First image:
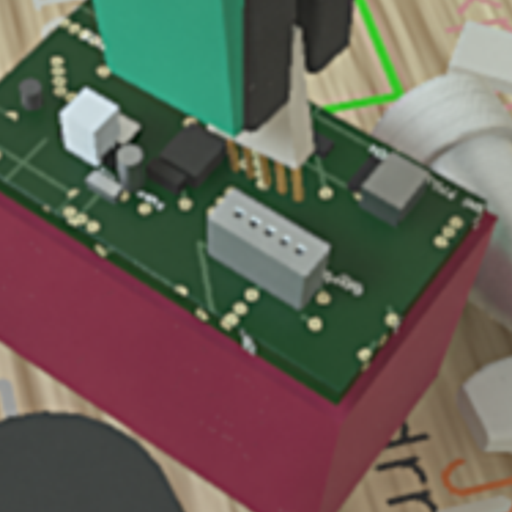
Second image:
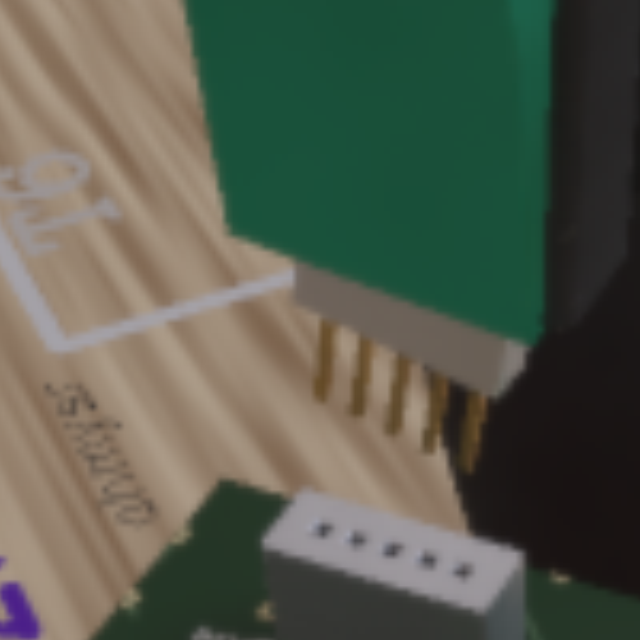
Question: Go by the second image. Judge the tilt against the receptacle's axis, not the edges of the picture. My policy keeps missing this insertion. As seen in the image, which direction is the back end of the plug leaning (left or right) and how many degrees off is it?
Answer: Right, 10.1 degrees

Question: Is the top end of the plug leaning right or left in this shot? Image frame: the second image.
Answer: Right.

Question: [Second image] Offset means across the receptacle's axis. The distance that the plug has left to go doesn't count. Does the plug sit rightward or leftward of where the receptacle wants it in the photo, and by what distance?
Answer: Rightward, 1 mm

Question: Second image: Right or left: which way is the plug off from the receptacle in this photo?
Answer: It's off to the right.

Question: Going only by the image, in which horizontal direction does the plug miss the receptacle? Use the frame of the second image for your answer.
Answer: Rightward

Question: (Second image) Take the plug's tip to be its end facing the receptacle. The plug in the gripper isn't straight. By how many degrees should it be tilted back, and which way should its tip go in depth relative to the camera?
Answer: 4.8°, tip toward the camera

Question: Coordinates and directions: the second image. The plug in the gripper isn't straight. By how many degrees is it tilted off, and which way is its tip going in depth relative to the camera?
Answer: 4.8°, tip away from the camera
